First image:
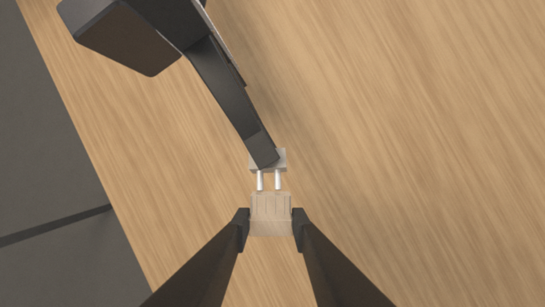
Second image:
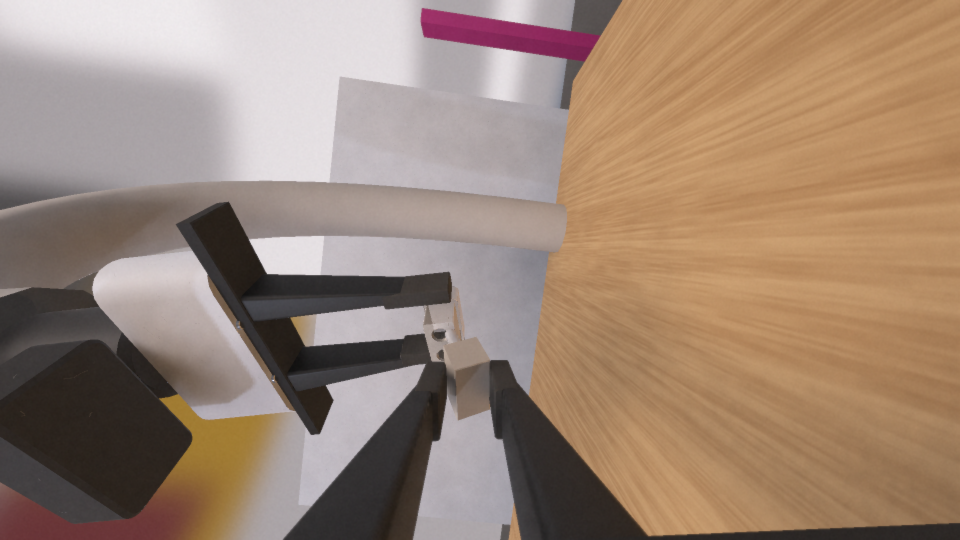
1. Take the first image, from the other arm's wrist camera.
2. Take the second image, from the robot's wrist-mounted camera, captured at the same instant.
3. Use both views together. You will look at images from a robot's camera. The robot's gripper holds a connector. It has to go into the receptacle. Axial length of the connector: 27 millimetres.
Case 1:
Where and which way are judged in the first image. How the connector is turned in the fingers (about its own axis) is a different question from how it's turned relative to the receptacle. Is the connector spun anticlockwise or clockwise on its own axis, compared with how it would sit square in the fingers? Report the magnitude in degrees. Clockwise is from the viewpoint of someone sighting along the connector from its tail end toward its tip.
1 deg anticlockwise

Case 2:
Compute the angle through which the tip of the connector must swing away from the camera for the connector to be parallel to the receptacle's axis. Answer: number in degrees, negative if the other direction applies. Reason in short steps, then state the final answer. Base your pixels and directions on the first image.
If it were straight, the connector would be seen about 78° from end-on
It's seen about 98° from end-on
Its tail end leans 98 - 78 = 20° further from the camera, so its tip points nearer to the camera
=> +20

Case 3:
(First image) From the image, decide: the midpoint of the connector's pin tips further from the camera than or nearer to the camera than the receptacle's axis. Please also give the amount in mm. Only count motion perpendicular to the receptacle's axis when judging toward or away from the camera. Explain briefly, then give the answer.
The first image: tip at (269, 190), receptacle at (270, 193)
The second image: tip at (451, 344), receptacle at (442, 345)
Let g be the gap along the axis, d the offset away from the first image's camera, and s the offset to the right in the first image
s ≈ -1.2 mm
In the first image it looks 2.2 mm out along the axis: 0.98 g + 0.22 d = 2.2
In the second image it looks 3.5 mm across the axis (right is positive): 0.97 d + 0.24 s = 3.5
Solving: g = 1.4 mm, d = 3.9 mm
=> 3.9 mm further

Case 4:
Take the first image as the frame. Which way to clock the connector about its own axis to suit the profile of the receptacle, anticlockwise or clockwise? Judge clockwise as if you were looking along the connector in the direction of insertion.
Anticlockwise

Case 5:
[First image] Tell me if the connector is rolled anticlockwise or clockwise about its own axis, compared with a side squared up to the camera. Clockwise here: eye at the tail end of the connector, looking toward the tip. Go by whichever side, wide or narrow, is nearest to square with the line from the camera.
Clockwise
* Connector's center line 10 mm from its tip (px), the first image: (268, 175)
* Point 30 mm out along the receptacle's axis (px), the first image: (270, 146)
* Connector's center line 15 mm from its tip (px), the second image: (462, 368)
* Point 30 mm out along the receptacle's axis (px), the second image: (437, 406)
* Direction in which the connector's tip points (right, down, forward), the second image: [-0.37, -0.43, 0.83]
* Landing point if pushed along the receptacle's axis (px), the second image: (451, 342)
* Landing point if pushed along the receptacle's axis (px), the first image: (269, 192)

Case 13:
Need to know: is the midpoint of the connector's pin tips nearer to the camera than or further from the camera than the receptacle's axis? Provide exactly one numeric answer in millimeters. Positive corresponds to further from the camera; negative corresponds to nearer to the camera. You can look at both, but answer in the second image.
-2.0

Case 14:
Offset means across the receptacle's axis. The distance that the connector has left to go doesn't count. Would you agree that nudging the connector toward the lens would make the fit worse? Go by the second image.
Yes
